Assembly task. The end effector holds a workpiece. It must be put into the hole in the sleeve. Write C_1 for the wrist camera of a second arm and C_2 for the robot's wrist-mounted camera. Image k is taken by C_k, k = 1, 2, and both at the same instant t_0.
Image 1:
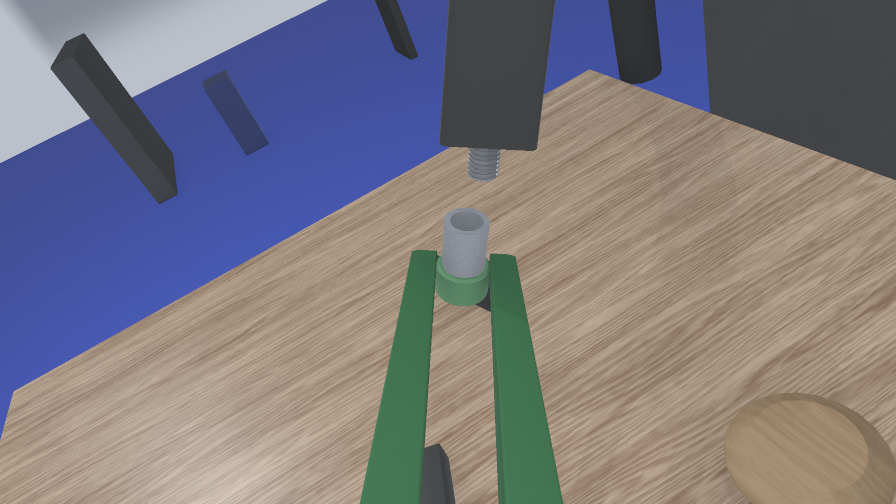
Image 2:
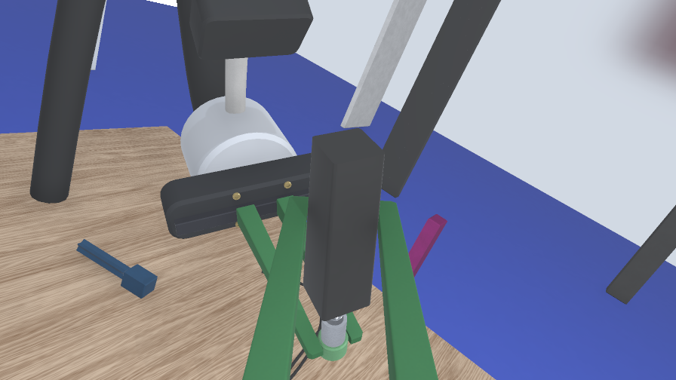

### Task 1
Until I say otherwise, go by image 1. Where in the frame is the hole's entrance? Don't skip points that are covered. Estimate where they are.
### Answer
(466, 221)
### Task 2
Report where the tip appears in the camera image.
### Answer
(482, 173)
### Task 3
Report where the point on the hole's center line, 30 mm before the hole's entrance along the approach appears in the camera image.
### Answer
(475, 113)
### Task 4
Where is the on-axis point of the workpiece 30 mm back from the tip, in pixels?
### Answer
(493, 56)
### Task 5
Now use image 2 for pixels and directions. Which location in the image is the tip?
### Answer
(334, 313)
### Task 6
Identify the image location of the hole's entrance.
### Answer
(334, 317)
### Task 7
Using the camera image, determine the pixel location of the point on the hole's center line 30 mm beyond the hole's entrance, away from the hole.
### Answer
(338, 272)
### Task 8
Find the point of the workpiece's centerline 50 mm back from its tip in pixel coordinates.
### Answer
(341, 227)
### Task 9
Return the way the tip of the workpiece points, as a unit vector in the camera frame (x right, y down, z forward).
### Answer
[-0.06, 0.80, 0.59]
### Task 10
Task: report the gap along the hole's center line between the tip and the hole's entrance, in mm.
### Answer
10.9 mm
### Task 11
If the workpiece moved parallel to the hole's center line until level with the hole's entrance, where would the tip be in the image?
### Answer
(333, 329)
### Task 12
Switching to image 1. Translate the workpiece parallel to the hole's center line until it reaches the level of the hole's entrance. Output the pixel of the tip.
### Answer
(479, 209)
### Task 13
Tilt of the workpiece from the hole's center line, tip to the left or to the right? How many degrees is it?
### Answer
0 deg
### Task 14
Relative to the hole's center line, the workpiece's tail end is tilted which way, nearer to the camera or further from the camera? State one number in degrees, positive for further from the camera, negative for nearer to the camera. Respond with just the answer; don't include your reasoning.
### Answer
0
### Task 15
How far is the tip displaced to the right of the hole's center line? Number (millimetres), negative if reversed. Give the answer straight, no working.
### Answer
2.9
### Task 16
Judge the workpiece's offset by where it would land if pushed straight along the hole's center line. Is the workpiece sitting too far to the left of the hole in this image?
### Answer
No
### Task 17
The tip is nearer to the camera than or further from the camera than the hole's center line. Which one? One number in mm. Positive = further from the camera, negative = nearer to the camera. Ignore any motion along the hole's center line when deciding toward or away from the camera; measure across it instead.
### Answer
5.7
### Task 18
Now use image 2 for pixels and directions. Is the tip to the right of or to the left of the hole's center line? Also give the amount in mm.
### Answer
Left, 0.2 mm
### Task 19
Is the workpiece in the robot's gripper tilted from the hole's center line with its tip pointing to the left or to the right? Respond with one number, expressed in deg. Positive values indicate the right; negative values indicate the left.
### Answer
0
